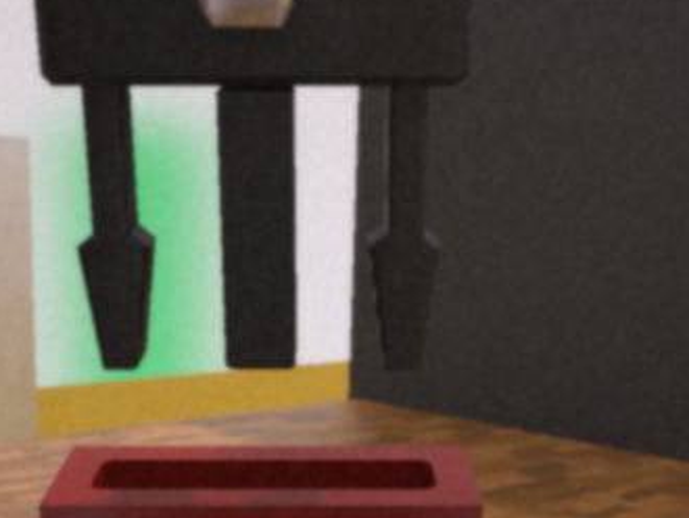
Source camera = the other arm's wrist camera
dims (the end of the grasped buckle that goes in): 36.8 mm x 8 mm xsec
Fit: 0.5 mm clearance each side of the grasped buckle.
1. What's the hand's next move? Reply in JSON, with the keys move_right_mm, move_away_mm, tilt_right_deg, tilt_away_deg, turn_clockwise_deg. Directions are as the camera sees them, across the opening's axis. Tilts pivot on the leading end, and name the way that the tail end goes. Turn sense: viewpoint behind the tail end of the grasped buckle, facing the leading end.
{"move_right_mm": 0.0, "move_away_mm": 0.0, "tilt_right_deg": 0, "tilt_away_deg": 0, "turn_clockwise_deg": 0}
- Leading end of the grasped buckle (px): [262, 359]
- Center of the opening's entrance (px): [265, 474]
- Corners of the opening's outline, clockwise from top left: [103, 459], [430, 459], [438, 489], [87, 489]
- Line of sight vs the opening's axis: 68°
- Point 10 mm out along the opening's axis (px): [263, 388]
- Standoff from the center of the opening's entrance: 13.2 mm
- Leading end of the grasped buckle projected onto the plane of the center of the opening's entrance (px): [265, 474]
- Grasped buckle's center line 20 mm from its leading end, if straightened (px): [258, 167]
